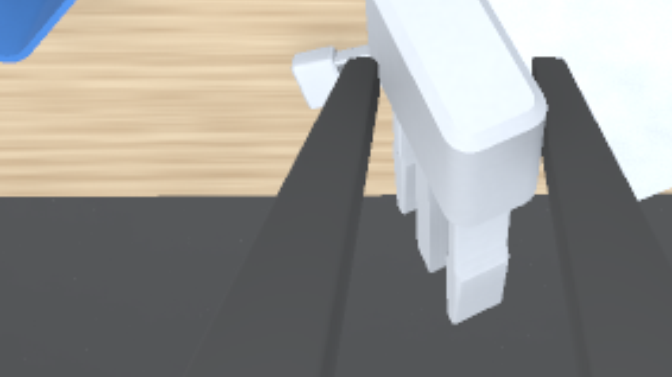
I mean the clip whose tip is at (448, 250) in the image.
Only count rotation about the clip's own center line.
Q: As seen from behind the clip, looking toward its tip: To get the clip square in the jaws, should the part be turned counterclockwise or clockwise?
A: clockwise

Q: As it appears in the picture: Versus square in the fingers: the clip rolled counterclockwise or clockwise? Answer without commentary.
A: counterclockwise

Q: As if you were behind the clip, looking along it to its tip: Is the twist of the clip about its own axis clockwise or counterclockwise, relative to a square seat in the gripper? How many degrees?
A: 25.3 degrees counterclockwise

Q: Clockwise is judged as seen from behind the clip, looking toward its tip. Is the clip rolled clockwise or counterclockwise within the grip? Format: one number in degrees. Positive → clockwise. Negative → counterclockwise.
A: -25.3
